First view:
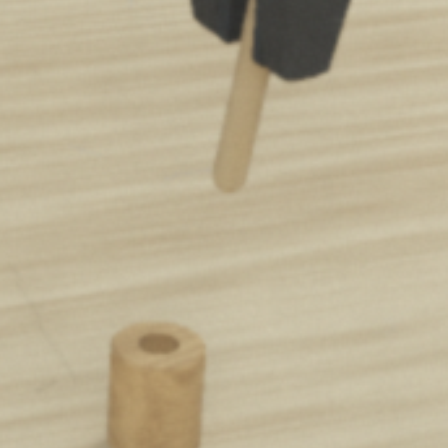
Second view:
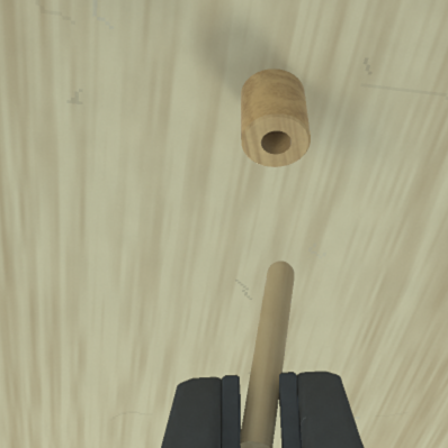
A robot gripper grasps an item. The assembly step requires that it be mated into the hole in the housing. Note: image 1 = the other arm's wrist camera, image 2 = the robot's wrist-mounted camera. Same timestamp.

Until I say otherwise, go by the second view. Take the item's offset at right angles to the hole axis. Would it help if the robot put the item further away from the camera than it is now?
No
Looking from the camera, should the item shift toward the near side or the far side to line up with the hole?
Near side
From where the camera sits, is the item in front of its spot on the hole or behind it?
behind
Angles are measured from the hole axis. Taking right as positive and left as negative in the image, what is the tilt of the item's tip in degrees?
10°
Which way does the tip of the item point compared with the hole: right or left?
Right
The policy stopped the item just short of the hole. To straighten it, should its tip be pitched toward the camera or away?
Its tip should be pitched away from the camera.
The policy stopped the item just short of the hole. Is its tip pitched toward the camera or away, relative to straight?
Its tip is pitched toward the camera.
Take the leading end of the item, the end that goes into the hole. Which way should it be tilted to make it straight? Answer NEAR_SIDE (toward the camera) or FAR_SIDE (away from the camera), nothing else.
FAR_SIDE
